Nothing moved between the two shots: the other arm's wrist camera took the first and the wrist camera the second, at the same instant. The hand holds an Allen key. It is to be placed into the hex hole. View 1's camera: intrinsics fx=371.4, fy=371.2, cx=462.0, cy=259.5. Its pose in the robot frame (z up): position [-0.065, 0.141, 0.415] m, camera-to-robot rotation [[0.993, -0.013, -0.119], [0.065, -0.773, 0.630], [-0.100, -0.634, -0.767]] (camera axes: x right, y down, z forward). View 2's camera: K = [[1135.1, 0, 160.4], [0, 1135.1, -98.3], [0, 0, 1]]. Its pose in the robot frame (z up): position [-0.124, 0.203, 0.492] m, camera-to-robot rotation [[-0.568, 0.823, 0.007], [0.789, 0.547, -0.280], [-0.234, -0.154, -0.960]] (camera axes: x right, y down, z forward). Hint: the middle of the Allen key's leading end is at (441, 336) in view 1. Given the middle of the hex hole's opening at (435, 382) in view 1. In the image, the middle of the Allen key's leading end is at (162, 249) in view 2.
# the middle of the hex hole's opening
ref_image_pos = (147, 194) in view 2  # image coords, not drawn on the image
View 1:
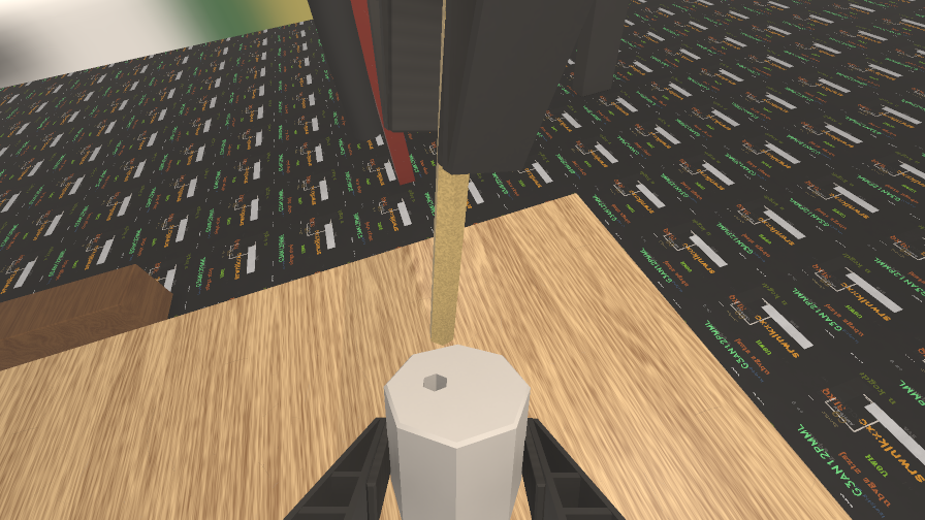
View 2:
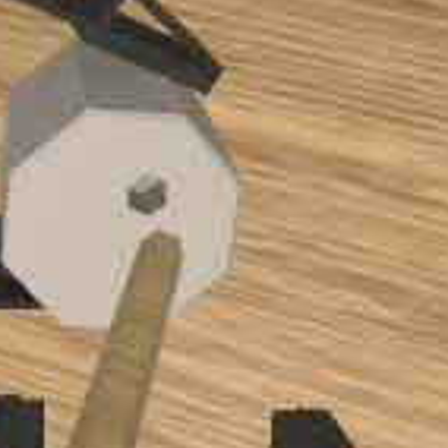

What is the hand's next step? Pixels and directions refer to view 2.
Swing the Allen key's back end 14 degrees right and 9 degrees to the far side, pivoting on its tip. Twist it 9 degrees clockwise, as seen from its back end. Shift the Allen key 2 mm to the near side. Then push it straight in.
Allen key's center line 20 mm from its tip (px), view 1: (445, 276)
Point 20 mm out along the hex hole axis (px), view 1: (434, 316)
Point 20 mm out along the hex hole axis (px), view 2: (167, 259)
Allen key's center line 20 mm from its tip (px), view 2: (141, 316)
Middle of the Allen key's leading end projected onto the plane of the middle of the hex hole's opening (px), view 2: (149, 207)
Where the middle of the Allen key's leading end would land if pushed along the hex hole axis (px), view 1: (441, 379)
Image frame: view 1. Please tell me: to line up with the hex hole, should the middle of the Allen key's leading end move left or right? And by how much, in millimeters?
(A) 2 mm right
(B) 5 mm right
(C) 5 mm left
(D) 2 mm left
D
